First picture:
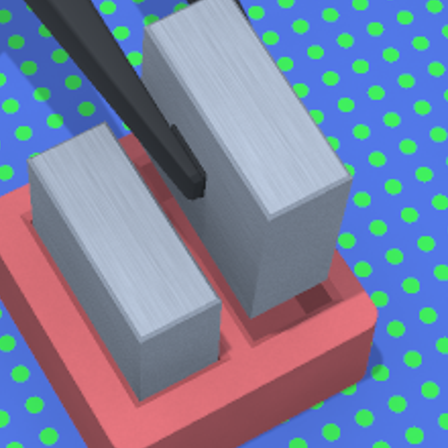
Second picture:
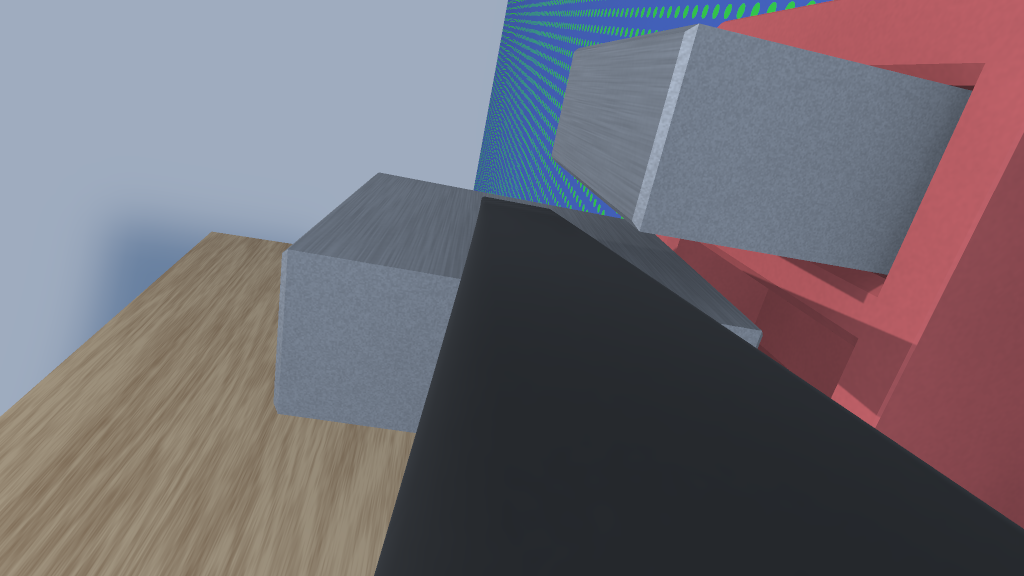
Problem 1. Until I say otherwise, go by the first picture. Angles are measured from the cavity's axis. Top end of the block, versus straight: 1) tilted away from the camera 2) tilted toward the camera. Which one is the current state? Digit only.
2

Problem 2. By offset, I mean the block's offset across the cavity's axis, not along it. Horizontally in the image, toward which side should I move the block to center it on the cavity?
The right.

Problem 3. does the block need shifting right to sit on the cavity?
yes

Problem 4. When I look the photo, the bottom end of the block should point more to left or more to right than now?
right
